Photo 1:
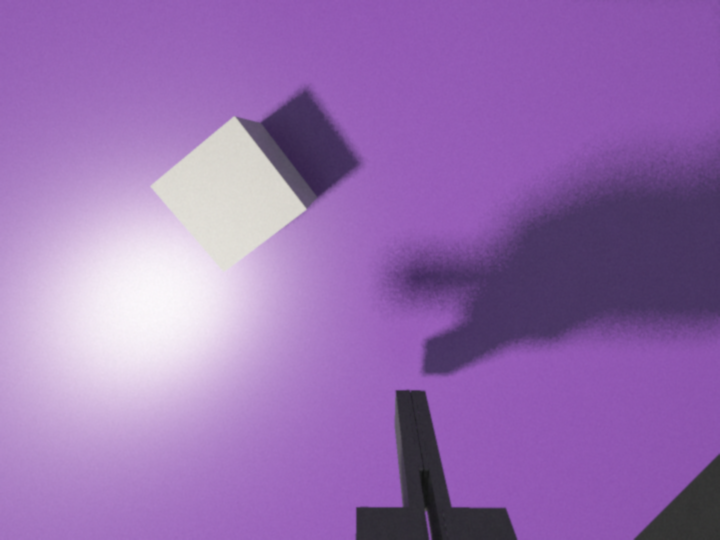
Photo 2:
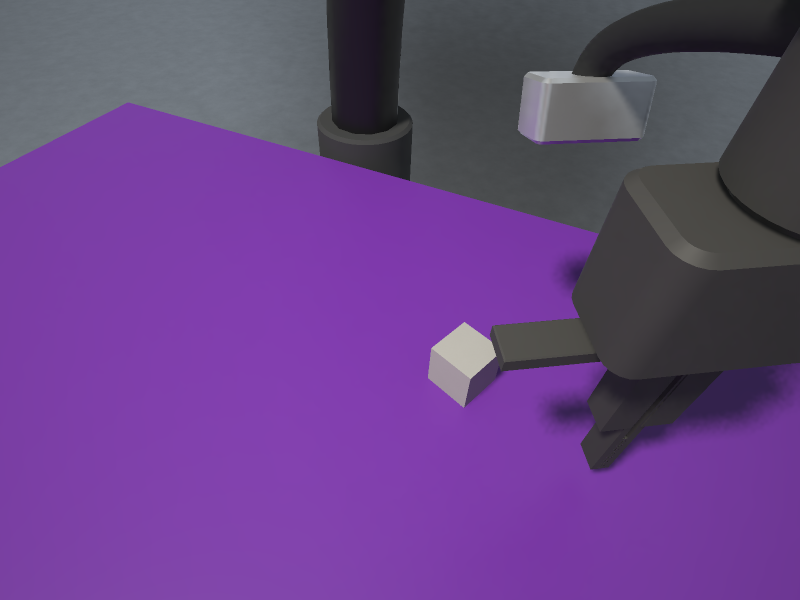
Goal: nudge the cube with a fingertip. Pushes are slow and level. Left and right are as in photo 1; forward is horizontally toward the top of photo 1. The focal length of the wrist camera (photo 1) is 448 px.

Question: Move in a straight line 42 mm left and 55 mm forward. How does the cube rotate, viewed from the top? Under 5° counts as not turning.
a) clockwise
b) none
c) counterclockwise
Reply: b

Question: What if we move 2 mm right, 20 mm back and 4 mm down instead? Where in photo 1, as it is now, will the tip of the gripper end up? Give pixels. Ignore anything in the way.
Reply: (413, 456)

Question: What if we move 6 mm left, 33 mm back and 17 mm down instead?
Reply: (384, 462)

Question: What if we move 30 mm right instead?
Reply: (509, 407)
